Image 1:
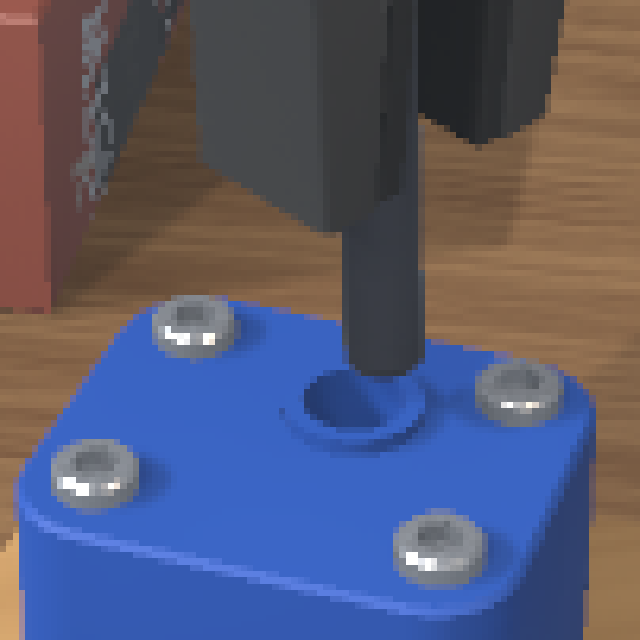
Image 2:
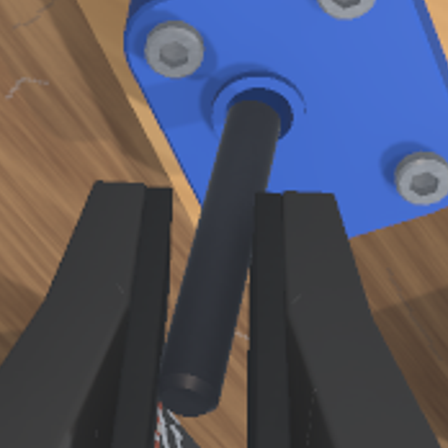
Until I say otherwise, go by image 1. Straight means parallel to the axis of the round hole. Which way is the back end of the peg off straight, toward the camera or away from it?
Away from the camera, by 14°.

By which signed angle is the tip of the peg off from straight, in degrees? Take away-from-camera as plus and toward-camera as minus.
-14°

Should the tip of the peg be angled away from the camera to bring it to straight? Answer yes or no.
yes

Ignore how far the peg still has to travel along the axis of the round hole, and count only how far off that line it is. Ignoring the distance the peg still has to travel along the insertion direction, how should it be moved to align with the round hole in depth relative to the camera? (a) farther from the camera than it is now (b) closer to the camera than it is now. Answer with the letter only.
a

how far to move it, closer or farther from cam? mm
farther, 1.2 mm

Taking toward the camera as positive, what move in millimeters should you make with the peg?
-1.2 mm

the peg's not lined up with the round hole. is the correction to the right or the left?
to the left

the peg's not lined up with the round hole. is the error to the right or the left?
to the right

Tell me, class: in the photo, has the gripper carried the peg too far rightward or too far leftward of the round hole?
It has carried it too far rightward.
